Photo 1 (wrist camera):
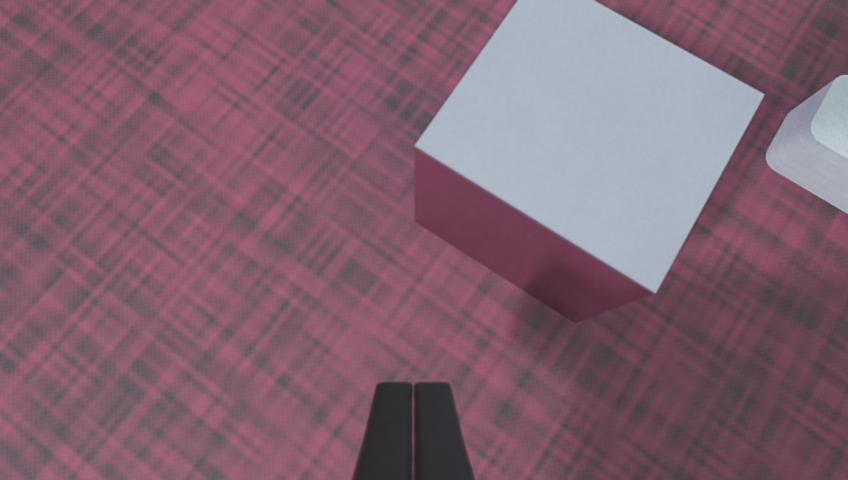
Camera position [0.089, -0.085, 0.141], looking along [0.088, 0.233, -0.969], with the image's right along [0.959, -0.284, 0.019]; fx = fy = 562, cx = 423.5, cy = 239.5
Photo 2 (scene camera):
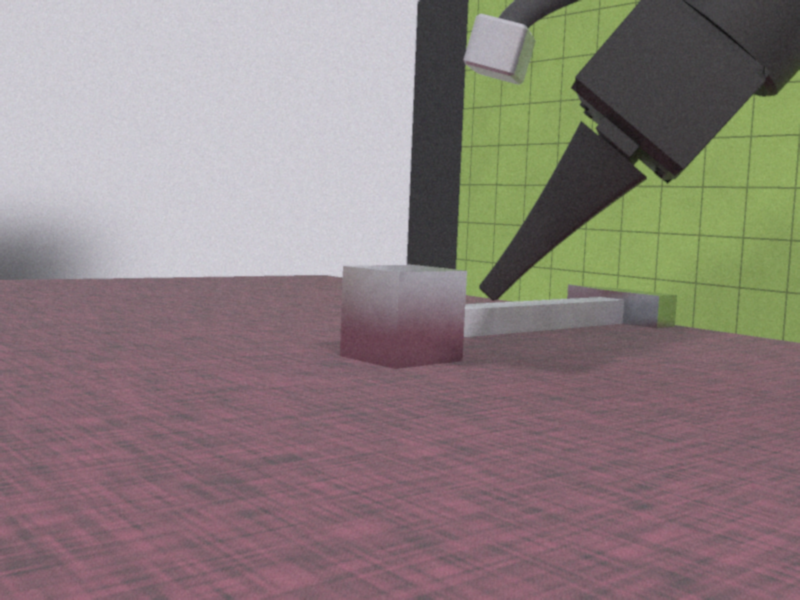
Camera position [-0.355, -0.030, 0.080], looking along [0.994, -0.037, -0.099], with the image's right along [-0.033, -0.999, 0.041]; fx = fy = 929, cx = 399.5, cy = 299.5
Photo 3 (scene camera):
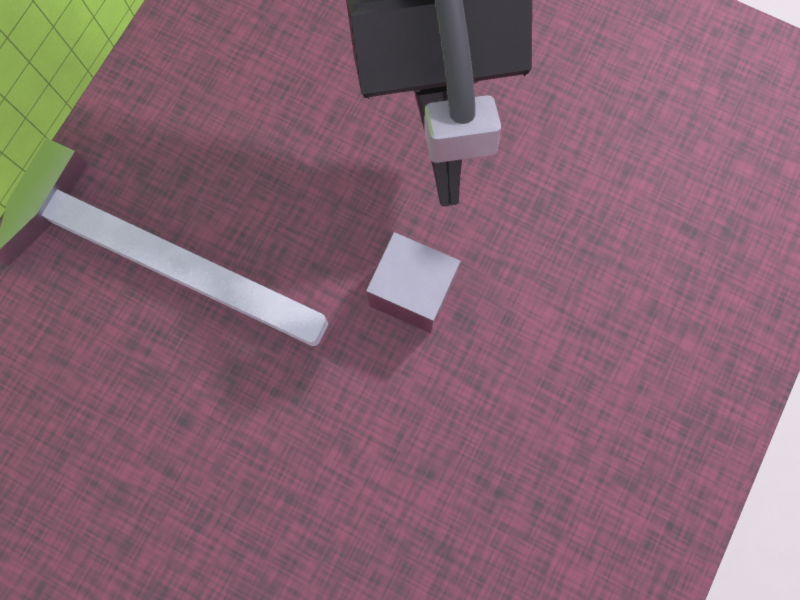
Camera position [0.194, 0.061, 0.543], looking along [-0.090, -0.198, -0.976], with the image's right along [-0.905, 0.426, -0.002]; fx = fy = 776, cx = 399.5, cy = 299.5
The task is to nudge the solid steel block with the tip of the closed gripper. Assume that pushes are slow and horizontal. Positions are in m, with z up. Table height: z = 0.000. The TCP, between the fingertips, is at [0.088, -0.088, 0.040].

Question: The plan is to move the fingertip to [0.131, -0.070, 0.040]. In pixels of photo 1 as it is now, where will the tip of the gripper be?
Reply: [606, 237]

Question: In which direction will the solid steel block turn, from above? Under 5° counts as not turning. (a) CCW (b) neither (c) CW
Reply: a

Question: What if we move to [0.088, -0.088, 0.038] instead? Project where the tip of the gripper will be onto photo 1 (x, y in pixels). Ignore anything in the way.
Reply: [413, 402]

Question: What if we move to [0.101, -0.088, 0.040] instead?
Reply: [484, 380]
